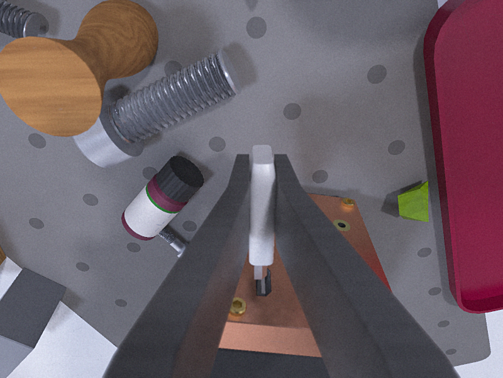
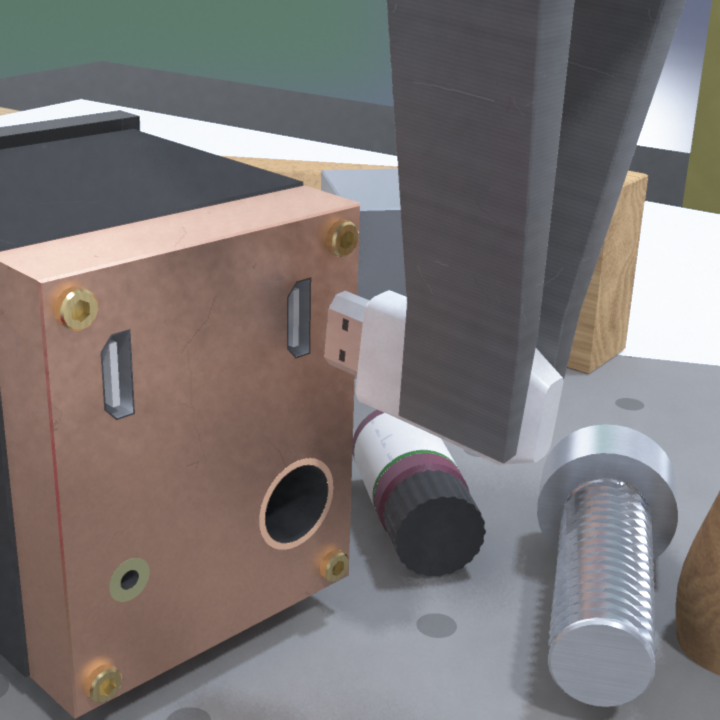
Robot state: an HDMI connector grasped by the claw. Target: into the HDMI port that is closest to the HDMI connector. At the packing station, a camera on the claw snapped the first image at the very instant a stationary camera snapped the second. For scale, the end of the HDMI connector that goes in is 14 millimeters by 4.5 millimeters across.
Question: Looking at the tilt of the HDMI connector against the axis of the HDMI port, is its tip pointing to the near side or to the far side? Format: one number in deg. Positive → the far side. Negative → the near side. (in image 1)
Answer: -3

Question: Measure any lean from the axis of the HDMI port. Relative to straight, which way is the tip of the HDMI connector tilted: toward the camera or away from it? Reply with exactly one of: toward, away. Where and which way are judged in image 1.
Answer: toward
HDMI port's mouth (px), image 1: (263, 280)
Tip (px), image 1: (260, 266)
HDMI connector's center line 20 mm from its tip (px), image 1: (261, 221)
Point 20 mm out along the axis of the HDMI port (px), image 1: (273, 241)
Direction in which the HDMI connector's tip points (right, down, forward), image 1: [0.00, 0.87, 0.50]
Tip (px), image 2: (332, 328)
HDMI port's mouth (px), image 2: (298, 319)
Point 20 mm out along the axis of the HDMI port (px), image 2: (375, 352)
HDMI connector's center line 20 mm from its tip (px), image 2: (423, 367)
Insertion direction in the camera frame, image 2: [-0.70, -0.31, 0.65]
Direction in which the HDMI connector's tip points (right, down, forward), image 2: [-0.79, -0.35, 0.51]
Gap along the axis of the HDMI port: 7 mm
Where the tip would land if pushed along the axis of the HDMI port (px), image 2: (308, 318)
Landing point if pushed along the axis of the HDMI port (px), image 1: (257, 278)
